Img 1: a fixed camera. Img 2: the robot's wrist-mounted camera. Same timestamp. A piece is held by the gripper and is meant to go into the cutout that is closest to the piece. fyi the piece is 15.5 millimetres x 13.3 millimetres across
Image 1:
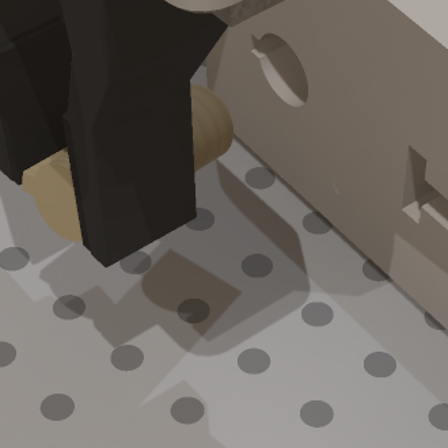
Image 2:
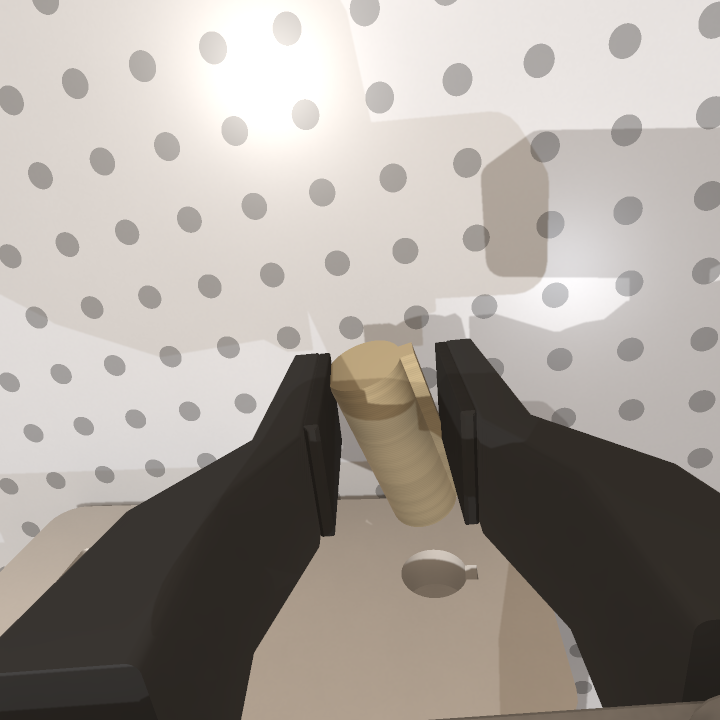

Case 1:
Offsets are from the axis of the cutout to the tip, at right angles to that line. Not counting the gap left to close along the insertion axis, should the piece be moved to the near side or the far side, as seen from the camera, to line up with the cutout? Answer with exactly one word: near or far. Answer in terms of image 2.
near

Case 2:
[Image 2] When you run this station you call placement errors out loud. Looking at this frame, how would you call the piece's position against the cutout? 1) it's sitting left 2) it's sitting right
1

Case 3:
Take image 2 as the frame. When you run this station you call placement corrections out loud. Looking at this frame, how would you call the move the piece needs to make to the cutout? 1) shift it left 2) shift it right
2

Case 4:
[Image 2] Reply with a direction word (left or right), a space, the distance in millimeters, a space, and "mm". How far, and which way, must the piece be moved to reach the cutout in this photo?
right 1.0 mm

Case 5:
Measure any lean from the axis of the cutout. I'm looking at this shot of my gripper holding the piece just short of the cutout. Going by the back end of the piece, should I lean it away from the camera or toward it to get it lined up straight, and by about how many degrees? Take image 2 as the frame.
Away from the camera, 13°

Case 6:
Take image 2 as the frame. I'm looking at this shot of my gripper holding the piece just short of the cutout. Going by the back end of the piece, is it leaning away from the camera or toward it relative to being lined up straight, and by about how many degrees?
Toward the camera, 13°

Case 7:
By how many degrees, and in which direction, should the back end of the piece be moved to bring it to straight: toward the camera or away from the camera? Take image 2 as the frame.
13°, away from the camera

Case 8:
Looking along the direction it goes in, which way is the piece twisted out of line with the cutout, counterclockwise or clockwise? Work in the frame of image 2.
It's twisted 6° counterclockwise out of line.

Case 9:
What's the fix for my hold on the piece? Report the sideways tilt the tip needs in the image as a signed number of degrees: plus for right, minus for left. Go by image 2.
-14°

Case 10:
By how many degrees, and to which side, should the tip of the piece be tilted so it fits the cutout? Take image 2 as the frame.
14° to the left

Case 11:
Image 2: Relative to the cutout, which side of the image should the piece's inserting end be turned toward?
Left
